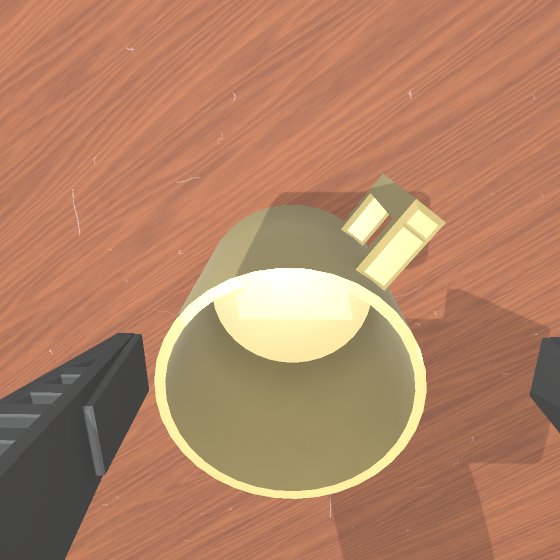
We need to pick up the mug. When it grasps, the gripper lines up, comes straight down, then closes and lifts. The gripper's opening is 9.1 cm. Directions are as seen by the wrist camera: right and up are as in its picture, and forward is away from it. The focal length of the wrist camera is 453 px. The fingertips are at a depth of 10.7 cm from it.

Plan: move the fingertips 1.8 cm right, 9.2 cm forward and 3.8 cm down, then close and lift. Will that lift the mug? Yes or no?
No

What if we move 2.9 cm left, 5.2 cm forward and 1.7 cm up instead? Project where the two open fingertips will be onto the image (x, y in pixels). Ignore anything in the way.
[107, 286] and [366, 288]

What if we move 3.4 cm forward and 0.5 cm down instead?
[178, 359] and [471, 363]

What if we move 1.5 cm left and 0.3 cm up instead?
[84, 350] and [471, 354]

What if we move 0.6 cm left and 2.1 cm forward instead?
[146, 348] and [469, 352]

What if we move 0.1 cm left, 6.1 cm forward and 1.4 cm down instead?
[191, 370] and [438, 373]

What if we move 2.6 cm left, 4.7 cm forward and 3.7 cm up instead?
[112, 229] and [379, 229]

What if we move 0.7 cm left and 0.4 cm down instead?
[114, 378] and [502, 383]
